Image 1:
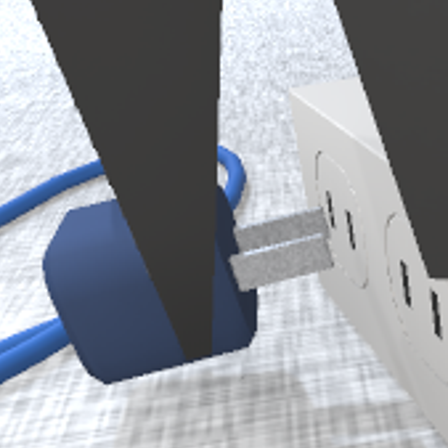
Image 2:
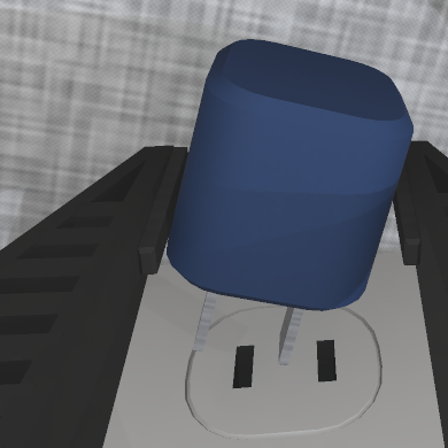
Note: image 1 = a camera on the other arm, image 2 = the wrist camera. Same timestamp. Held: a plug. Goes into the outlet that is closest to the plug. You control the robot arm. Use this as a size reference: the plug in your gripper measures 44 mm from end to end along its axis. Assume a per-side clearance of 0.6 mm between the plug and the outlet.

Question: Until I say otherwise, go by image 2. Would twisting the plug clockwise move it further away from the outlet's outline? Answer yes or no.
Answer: Yes

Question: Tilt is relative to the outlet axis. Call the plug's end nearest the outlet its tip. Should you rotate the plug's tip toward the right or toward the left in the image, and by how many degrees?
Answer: Toward the right, 15.4°

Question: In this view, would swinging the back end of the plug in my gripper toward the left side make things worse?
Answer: No

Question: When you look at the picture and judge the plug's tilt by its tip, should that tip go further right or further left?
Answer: The tip should go further right.

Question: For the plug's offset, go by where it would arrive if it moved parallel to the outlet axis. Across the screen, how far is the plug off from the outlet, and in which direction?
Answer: 6.4 mm to the left

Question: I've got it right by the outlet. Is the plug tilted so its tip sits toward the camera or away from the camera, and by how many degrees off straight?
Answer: Tip toward the camera, 6.5°
